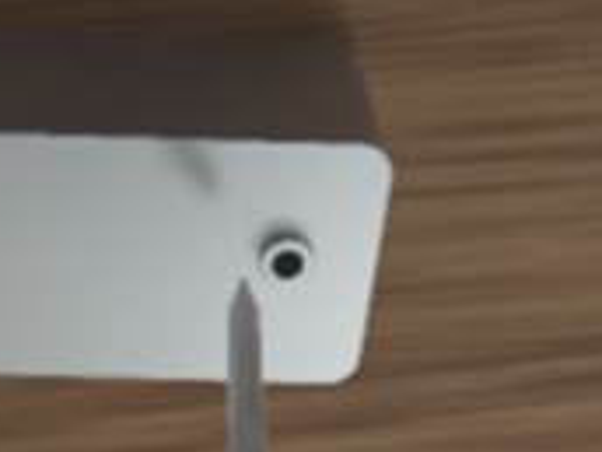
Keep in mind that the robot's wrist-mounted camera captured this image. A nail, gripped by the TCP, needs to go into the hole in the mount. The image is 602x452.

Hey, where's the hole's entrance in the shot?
[287, 264]
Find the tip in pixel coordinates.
[243, 278]
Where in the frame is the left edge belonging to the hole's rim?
[270, 267]
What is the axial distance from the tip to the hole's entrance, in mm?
6.3
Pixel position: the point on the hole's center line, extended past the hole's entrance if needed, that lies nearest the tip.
[291, 289]
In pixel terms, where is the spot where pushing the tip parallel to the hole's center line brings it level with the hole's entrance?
[240, 254]
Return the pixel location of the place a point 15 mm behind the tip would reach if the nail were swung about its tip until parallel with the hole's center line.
[249, 344]
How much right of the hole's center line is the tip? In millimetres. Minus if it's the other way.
-6.1
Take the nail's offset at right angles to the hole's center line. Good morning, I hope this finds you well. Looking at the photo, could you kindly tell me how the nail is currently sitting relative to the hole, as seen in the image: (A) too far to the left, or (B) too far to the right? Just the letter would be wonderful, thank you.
A
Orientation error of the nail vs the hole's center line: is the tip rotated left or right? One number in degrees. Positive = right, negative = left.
3
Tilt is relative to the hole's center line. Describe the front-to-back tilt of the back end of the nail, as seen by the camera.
Leaning away from the camera
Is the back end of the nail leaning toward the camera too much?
No
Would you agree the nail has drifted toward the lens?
Yes
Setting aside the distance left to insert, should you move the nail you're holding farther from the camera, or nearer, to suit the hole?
Farther
